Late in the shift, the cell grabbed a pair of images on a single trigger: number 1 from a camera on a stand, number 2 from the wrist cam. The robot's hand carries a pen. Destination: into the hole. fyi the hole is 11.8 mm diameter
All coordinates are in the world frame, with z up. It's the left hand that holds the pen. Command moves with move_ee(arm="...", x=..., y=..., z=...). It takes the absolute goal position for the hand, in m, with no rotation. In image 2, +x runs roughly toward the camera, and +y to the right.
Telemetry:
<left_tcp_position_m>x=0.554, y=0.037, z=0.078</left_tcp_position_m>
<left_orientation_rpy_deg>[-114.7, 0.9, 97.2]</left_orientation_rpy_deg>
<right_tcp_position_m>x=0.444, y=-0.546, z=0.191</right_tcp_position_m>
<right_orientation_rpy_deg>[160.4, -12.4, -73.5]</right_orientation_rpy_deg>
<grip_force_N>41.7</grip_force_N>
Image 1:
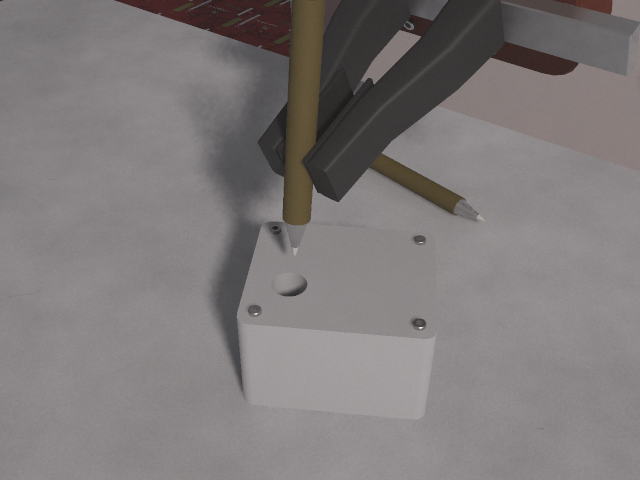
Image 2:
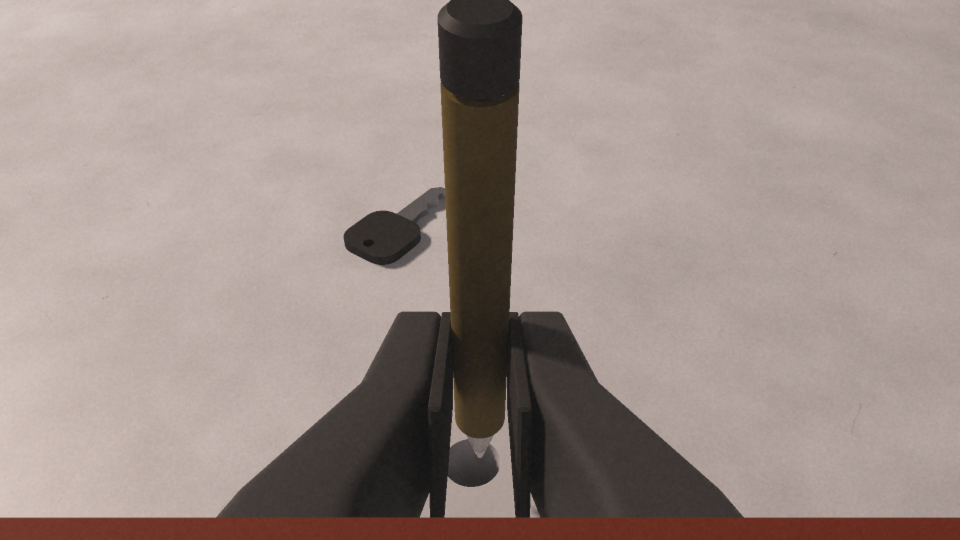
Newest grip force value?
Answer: 41.7 N
